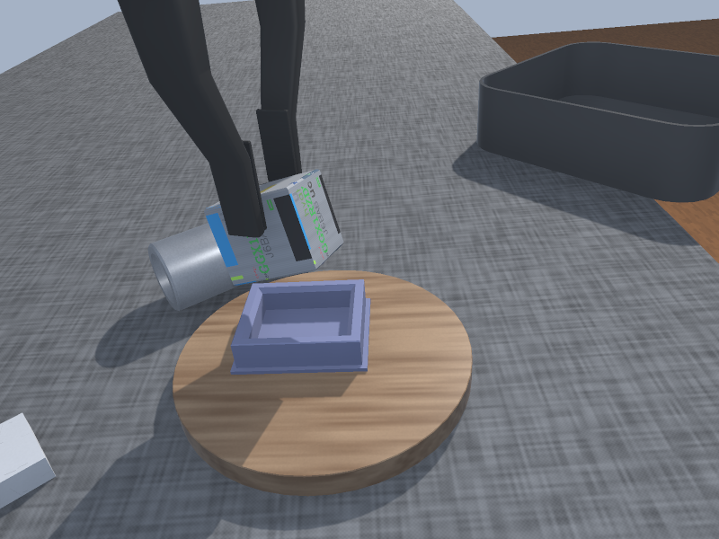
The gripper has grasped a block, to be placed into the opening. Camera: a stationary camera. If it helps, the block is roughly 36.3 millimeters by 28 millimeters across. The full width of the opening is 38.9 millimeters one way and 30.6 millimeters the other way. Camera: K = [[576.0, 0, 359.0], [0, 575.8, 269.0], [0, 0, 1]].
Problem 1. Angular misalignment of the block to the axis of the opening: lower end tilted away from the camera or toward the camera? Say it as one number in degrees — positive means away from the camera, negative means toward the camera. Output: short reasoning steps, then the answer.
If it were straight, the block would be seen about 58° from end-on
It's seen about 76° from end-on
Its back end leans 76 - 58 = 18° away from the camera, so its lower end points toward the camera
=> -18
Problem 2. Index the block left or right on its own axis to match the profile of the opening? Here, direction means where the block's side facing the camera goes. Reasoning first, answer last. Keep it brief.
Across its lower end, its midline runs from [253, 271] to [329, 256]
Matched to the opening, that would run from [249, 276] to [332, 252]
So it's rolled about 15° left
=> right
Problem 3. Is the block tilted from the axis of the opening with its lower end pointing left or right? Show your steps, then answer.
Lower end at [290, 264]
30 mm back along its center line: [263, 191]
If it were straight, that would be at [278, 194]
The difference has a component of 14.8 px left
At about 2.75 px/mm, that's 14.8 / 2.75 = 5.4 mm
Its back end leans asin(5.4 / 30) = 10° that way, so its lower end points right
=> right
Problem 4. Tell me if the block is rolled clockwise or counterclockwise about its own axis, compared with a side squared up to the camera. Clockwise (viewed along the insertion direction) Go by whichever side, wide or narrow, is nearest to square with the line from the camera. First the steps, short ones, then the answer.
Across its lower end, its midline runs from [253, 271] to [329, 256]
Square to the camera, that would run from [247, 280] to [332, 249]
So it's rolled about 32° clockwise
=> clockwise
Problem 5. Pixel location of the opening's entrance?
[301, 309]
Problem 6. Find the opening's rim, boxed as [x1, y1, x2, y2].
[247, 286, 350, 335]
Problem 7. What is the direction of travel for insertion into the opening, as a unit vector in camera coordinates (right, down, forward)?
[0.07, 0.83, 0.55]
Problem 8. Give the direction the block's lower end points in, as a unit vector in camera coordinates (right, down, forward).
[0.30, 0.91, 0.29]
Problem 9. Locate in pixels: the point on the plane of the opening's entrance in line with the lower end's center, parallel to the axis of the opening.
[298, 311]
